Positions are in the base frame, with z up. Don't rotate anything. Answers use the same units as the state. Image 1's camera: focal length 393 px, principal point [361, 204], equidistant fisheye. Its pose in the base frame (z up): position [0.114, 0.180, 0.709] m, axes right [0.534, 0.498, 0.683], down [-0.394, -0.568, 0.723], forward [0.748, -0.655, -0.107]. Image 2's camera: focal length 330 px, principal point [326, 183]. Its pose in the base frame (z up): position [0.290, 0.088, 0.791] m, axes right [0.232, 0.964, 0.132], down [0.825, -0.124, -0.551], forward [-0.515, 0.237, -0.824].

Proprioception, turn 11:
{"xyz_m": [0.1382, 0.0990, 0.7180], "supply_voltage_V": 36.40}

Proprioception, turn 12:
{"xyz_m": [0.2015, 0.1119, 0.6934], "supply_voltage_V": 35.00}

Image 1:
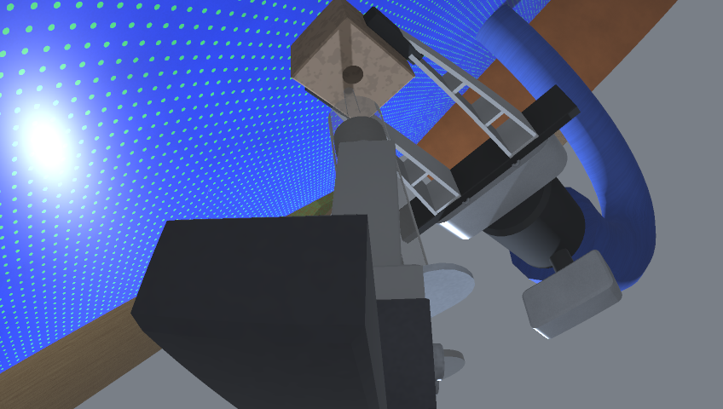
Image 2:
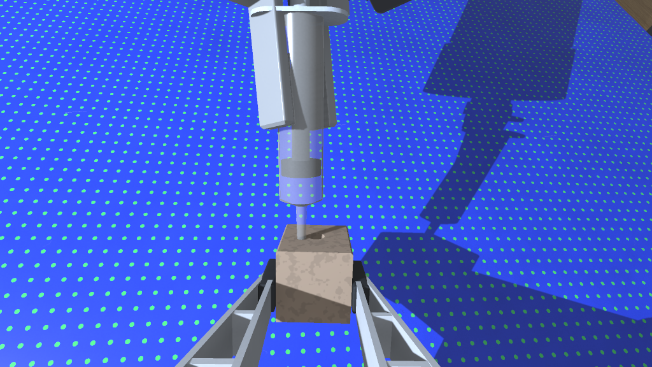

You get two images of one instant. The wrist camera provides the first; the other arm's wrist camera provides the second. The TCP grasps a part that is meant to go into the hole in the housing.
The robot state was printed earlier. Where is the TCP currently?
[0.2015, 0.1119, 0.6934]
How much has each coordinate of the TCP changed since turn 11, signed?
[0.0633, 0.0129, -0.0246]
